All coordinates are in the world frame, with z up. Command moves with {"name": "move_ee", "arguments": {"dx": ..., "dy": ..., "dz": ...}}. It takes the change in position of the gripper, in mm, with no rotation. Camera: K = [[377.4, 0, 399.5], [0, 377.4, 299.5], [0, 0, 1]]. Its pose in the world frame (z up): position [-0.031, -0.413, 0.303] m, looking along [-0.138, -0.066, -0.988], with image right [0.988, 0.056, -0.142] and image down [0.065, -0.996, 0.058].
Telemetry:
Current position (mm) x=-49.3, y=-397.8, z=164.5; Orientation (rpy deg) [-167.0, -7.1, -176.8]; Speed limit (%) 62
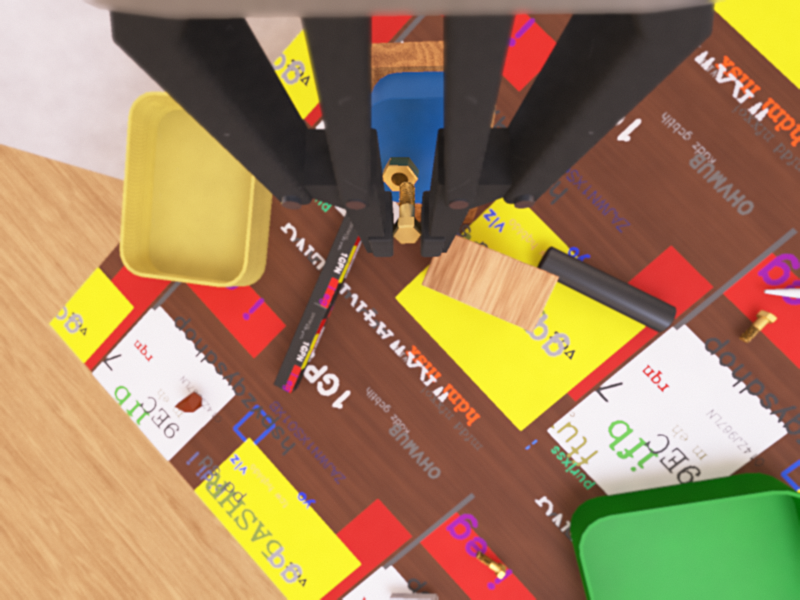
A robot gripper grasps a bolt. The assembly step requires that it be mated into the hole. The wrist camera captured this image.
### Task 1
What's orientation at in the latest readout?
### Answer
[-167.0, -7.1, -176.8]
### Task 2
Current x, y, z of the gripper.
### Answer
x=-49.3, y=-397.8, z=164.5
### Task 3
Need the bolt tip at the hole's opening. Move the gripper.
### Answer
{"name": "move_ee", "arguments": {"dx": -3.7, "dy": 3.9, "dz": -4.0}}
